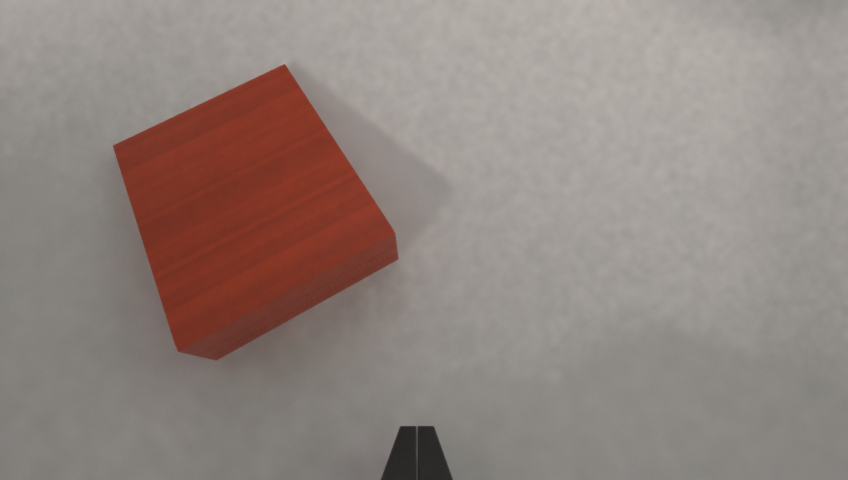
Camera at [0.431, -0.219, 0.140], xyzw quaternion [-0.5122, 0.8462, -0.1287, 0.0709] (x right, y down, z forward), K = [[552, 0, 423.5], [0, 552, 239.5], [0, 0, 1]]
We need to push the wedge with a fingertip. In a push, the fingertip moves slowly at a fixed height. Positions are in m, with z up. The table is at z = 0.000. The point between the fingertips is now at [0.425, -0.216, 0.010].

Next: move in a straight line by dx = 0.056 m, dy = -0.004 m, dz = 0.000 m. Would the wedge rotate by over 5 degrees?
Yes

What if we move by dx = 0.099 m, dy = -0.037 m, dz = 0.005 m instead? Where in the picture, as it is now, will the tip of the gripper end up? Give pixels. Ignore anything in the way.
[369, 27]
